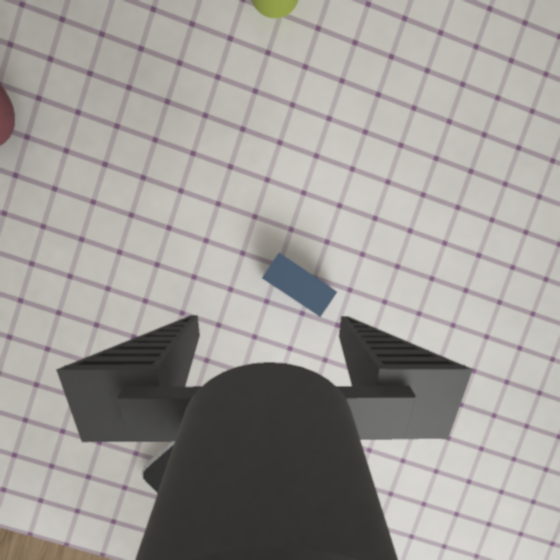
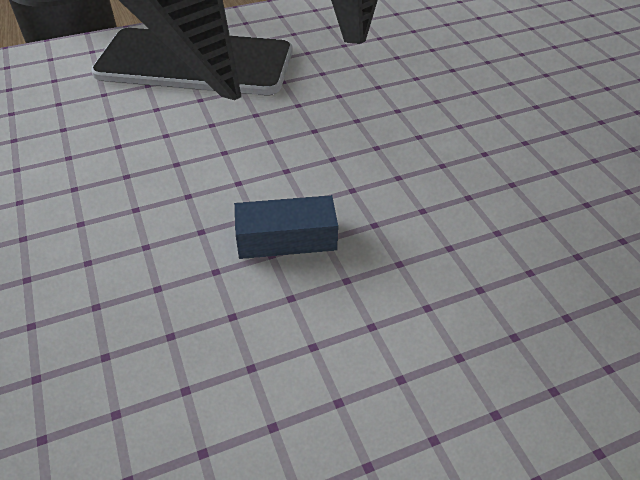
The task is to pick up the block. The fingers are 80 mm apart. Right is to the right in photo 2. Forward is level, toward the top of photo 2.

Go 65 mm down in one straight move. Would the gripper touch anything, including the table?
No
